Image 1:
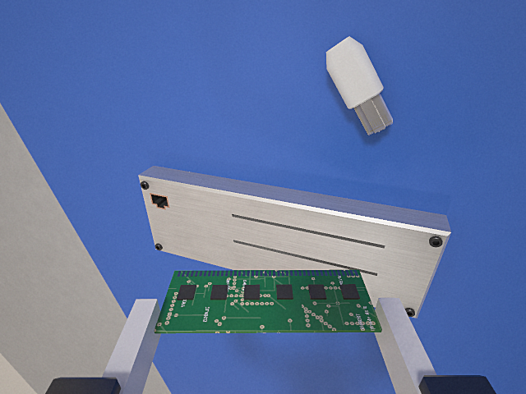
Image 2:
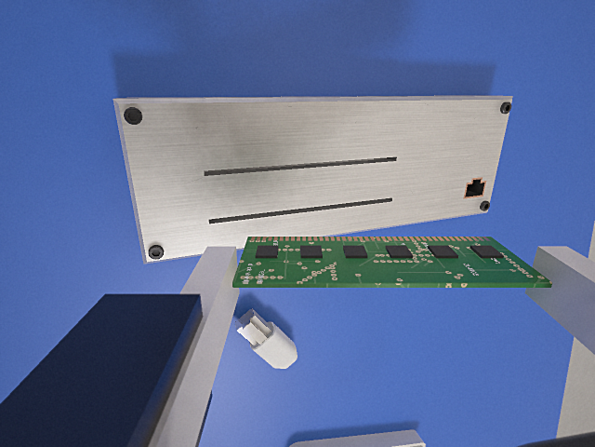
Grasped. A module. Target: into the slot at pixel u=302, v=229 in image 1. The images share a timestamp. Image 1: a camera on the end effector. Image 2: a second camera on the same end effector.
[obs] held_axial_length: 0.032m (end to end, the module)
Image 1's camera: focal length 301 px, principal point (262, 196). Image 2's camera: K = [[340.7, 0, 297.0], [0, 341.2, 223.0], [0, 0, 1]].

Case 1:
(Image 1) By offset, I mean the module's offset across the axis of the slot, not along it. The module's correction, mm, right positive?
8.2 mm

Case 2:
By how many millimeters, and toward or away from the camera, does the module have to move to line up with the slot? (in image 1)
2.6 mm toward the camera.

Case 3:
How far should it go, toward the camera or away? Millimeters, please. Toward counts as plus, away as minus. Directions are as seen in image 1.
+2.6 mm

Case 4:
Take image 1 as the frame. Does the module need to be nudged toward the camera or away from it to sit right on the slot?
Toward it

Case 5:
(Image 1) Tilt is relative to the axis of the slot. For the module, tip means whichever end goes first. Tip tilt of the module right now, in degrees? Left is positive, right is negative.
+19.3°

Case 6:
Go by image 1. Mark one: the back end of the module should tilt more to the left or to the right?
left
